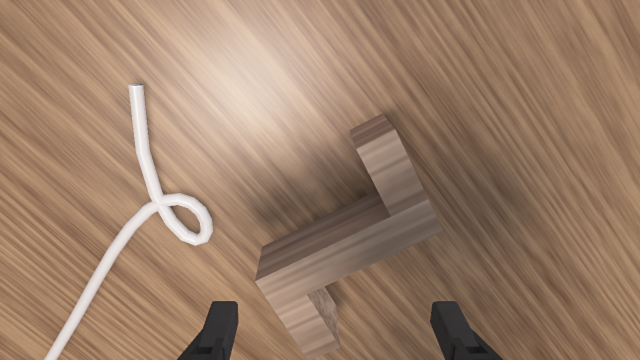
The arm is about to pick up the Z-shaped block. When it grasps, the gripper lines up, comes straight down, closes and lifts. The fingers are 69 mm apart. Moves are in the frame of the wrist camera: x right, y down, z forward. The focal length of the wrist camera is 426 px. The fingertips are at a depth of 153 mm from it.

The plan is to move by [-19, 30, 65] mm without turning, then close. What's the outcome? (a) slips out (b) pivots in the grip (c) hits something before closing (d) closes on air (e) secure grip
a

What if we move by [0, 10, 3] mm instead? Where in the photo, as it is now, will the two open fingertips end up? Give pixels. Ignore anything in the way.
[240, 338] and [428, 338]

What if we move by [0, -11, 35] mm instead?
[254, 261] and [410, 261]

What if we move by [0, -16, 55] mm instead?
[260, 243] and [402, 244]
